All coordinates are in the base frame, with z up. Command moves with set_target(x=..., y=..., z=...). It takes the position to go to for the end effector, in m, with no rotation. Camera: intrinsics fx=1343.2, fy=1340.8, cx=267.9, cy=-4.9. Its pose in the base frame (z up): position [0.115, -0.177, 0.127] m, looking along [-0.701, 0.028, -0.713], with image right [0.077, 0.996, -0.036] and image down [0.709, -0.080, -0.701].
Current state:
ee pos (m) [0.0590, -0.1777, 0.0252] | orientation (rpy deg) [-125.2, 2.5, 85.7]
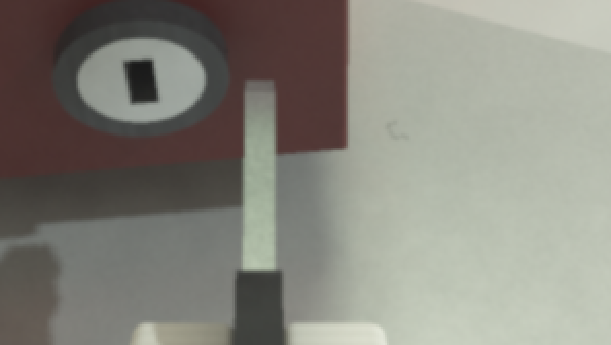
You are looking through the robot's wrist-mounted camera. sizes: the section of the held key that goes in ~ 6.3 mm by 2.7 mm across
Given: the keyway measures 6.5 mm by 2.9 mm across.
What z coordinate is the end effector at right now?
0.0252 m
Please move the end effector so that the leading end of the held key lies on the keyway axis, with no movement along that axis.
set_target(x=0.0590, y=-0.1890, z=0.0248)
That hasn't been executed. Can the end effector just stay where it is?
set_target(x=0.0590, y=-0.1777, z=0.0252)
